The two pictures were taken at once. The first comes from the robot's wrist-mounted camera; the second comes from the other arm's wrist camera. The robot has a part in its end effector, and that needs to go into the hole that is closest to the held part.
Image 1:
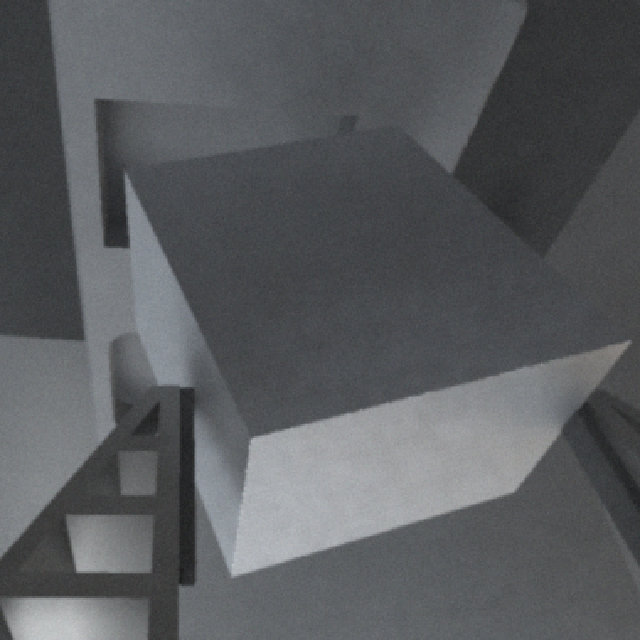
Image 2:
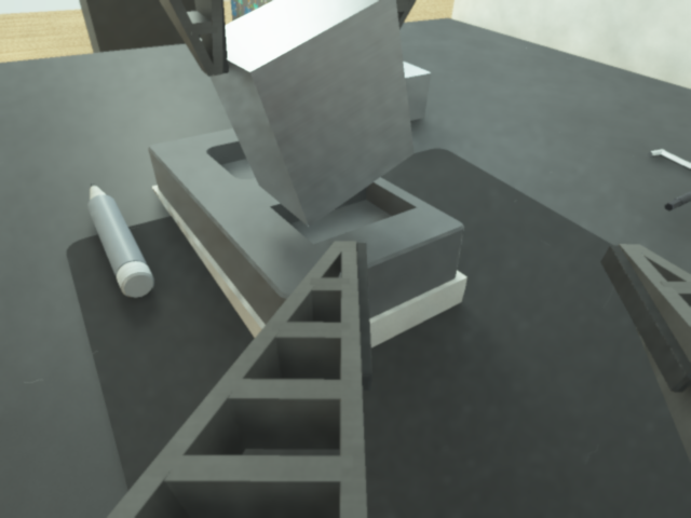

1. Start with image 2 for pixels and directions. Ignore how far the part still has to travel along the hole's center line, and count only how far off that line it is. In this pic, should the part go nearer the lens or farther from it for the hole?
Farther

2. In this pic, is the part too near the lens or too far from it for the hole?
Too near

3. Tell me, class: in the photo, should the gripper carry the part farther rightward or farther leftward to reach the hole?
It should carry it farther rightward.

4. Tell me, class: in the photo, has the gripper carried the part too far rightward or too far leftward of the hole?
It has carried it too far leftward.

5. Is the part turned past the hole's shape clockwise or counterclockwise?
counterclockwise

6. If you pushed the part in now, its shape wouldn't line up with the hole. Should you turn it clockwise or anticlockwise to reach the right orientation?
Turn it clockwise.

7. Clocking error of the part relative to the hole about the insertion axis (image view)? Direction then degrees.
CCW 3 deg

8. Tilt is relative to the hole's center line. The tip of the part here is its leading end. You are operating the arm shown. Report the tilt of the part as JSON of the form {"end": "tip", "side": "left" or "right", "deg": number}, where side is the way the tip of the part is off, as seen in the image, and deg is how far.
{"end": "tip", "side": "right", "deg": 12}

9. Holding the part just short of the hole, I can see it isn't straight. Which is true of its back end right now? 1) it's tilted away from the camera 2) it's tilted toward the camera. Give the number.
2

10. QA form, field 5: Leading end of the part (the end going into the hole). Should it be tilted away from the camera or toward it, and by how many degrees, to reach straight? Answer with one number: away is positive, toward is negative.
-14°

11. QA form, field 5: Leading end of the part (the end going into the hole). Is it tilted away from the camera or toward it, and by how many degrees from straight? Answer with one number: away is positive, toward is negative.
14°
